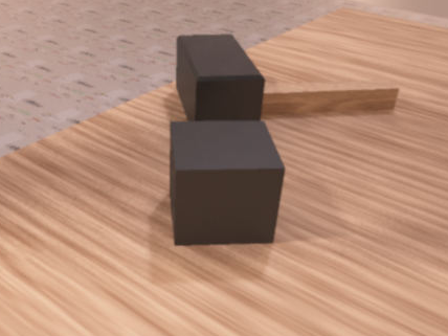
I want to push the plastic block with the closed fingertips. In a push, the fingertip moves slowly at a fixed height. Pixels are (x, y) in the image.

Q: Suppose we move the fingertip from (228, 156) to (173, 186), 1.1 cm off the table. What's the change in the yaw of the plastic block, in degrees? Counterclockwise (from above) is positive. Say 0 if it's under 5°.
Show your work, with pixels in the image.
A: In the image, it goes mostly left.
The center of mass is at (220, 181). Projected to the push's height, it's at (218, 202).
The push's line passes above the center of mass.
Pushing left, above the center of mass, turns it counterclockwise.
Answer: 31
